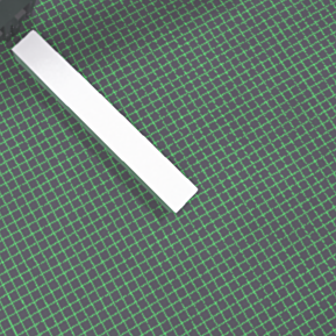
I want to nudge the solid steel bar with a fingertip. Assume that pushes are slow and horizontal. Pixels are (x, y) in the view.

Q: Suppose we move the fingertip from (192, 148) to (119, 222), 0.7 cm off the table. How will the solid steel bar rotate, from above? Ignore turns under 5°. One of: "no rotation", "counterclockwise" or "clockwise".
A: clockwise
